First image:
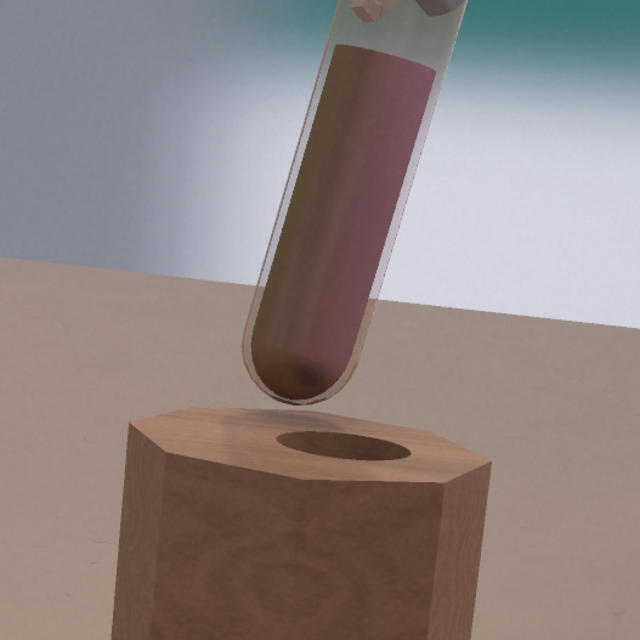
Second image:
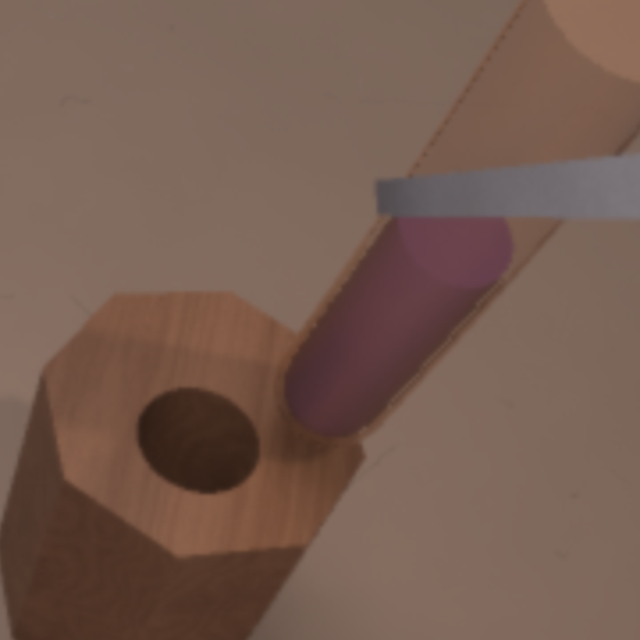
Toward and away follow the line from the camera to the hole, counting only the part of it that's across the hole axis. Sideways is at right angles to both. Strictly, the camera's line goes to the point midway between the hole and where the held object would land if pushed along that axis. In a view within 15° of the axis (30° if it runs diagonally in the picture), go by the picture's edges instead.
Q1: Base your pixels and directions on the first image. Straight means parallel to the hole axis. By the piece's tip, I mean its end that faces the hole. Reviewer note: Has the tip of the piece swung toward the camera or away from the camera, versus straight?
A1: The tip has swung 2° toward the camera.
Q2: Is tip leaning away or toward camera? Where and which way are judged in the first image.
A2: toward
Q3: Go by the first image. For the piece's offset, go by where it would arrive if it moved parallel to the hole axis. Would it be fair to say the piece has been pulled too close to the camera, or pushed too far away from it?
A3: pushed
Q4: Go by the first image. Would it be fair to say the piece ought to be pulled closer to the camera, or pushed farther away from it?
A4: pulled
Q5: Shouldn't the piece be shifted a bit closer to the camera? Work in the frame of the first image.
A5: Yes
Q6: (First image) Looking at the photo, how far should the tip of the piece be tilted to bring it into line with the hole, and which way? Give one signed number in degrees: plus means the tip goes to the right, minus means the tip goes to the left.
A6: 11°
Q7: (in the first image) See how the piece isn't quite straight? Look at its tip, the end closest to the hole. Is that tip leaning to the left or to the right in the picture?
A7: Left
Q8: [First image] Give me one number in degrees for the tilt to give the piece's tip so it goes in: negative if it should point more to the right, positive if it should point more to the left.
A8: -11°
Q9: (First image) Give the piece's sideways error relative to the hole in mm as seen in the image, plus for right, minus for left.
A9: -10 mm
